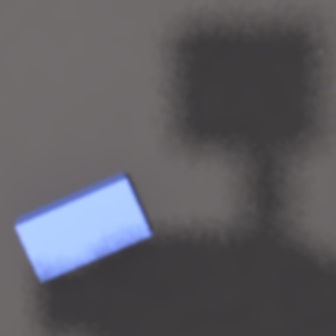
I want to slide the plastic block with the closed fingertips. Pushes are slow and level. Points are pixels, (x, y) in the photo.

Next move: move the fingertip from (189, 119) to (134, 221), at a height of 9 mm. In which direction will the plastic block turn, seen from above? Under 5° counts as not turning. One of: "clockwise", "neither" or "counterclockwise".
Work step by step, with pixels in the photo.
In the photo, it goes mostly down.
The center of mass is at (82, 226).
The push's line passes right of the center of mass.
Pushing down, right of the center of mass, turns it clockwise.
Answer: clockwise
